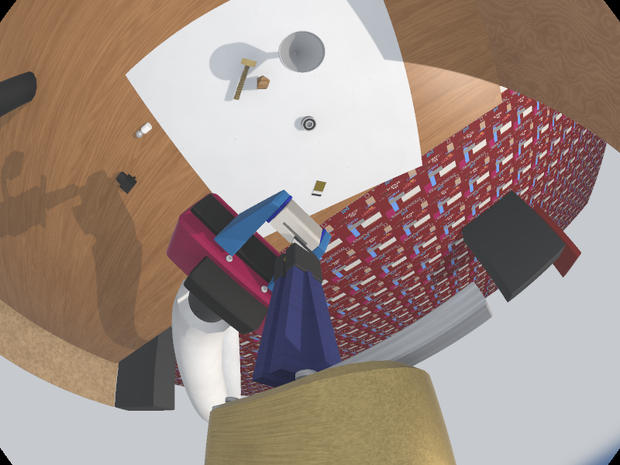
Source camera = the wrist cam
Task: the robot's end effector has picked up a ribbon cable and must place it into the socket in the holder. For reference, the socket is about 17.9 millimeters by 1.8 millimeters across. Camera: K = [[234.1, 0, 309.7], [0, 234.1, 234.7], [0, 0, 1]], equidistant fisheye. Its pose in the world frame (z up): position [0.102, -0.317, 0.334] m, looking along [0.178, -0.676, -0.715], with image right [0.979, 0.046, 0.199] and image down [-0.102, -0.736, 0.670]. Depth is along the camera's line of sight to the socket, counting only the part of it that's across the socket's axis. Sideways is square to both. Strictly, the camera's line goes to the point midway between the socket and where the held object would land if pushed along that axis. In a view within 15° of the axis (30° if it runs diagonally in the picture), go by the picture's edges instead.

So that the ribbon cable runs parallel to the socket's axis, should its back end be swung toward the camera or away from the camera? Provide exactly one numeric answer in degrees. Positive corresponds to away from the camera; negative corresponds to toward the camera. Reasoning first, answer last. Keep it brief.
Tip at (305, 246)
10 mm back along its center line: (303, 254)
If it were straight, that would be at (302, 255)
The difference has a component of 1.1 px toward the camera
At about 1.64 px/mm, that's 1.1 / 1.64 = 0.7 mm
Its back end leans asin(0.7 / 10) = 4° that way, so its tip points away from the camera
Answer: 4

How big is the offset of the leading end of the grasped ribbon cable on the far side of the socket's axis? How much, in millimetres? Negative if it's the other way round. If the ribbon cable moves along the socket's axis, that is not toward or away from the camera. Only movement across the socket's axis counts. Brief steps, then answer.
Tip at (305, 246), socket at (294, 234)
Gap along the axis ≈ 1.2 mm
Pushed straight in, it lands at (305, 245)
Its miss has a component of 6.7 px away from the camera
Scale that way ≈ 1.58 px/mm
Offset = 6.7 / 1.58 = 4.2 mm
Answer: 4.2

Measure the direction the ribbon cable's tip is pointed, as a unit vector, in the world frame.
[0.30, -0.37, -0.88]

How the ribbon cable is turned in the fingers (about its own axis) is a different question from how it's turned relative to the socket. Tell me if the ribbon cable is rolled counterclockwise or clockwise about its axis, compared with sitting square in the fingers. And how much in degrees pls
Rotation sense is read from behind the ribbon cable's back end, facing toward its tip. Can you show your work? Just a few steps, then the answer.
Across its tip, its midline runs from (294, 236) to (316, 256)
Square in the fingers, that would run from (294, 236) to (316, 256)
So it's rolled about 0°
Answer: 0 degrees

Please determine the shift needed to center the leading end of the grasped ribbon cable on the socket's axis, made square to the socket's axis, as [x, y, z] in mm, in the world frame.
[-5.9, 6.0, -4.2]

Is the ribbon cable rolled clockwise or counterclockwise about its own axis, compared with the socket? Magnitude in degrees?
0 degrees

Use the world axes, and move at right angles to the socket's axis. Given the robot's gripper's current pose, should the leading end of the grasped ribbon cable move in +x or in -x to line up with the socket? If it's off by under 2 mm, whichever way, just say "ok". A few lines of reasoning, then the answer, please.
Move right ≈ -8.3 mm, along [0.88, -0.24, 0.41]
Move away from the camera ≈ -4.3 mm, along [-0.34, -0.92, 0.19]
x: -8.3 × 0.88 + -4.3 × -0.34 = -5.8 mm
Answer: -x

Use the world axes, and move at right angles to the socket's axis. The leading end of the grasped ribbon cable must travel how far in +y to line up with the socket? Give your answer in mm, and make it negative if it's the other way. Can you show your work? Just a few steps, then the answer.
Move right ≈ -8.3 mm, along [0.88, -0.24, 0.41]
Move away from the camera ≈ -4.3 mm, along [-0.34, -0.92, 0.19]
y: -8.3 × -0.24 + -4.3 × -0.92 = 5.9 mm
Answer: 5.9

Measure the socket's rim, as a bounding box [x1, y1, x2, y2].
[282, 222, 307, 245]

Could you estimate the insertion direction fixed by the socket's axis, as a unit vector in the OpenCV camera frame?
[0.13, -0.41, 0.90]

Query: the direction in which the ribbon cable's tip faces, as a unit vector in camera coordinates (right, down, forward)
[0.10, -0.35, 0.93]

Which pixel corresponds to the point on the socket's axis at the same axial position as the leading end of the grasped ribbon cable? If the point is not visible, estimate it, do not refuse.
(294, 234)

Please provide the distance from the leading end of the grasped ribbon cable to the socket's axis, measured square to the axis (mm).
9.4 mm
